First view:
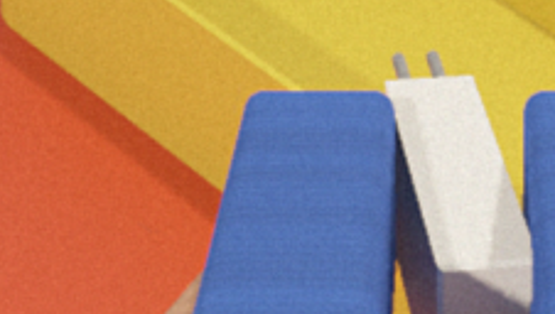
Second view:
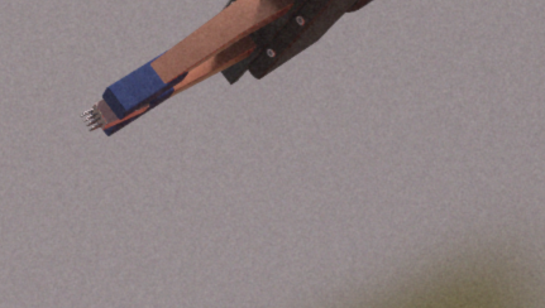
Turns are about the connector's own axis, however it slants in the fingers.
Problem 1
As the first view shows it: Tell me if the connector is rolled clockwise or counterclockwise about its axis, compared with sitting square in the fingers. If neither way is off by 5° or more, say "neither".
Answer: neither
